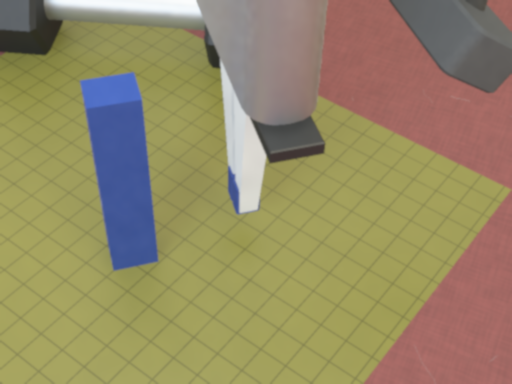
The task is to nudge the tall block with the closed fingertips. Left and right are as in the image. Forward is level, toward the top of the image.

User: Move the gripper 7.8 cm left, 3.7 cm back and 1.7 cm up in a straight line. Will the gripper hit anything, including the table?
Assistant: Yes.
